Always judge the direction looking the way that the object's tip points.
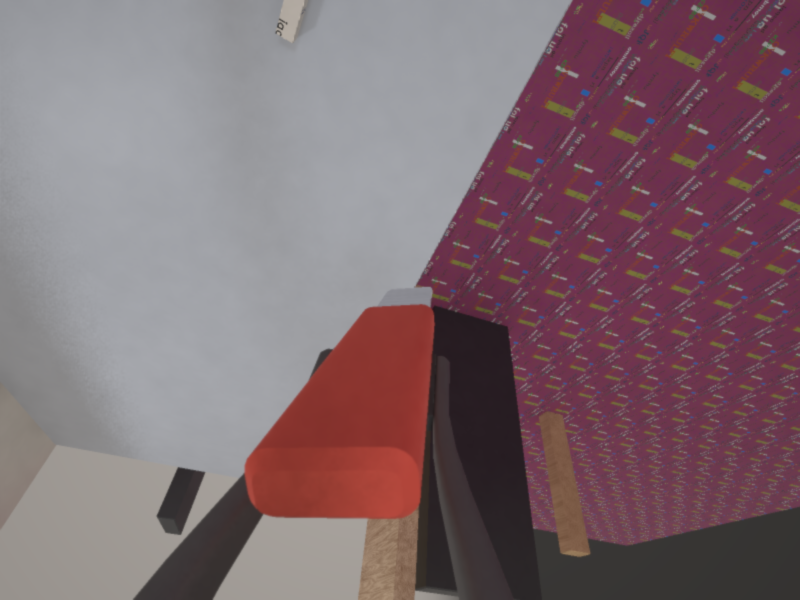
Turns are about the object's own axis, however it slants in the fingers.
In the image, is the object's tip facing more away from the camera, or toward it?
Away
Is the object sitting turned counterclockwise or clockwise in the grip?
Counterclockwise
